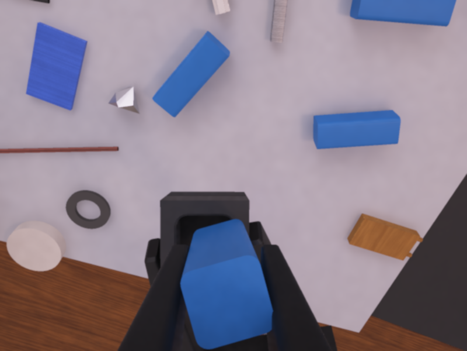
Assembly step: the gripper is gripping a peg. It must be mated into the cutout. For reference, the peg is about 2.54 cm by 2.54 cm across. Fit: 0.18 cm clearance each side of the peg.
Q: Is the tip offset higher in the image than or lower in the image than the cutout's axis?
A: Lower
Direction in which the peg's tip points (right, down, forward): [-0.05, -0.05, 1.00]
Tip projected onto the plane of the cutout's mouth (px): (223, 245)
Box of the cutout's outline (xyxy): [175, 215, 233, 273]
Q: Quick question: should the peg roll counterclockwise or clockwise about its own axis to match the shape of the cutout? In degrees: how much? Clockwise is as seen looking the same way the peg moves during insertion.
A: 15° clockwise
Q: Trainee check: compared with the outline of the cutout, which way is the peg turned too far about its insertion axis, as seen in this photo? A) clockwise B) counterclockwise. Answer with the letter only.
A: B
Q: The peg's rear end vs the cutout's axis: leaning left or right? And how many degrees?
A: 1° right
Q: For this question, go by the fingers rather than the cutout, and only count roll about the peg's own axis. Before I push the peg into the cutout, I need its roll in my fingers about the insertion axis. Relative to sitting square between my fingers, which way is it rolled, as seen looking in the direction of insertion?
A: Counterclockwise
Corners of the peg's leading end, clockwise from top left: (191, 231), (241, 217), (255, 266), (205, 281)
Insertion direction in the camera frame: [-0.03, -0.06, 1.00]
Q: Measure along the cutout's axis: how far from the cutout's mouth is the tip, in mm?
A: Can't tell exactly when looking along the axis: probably 4 to 25 mm. A look from the side would settle it.
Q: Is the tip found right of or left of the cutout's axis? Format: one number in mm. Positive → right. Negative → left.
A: 9.3
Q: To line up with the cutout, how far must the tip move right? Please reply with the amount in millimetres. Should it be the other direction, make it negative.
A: -9.3
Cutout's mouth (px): (204, 244)
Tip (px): (223, 249)
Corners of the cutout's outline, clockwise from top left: (175, 215), (233, 215), (233, 272), (176, 273)
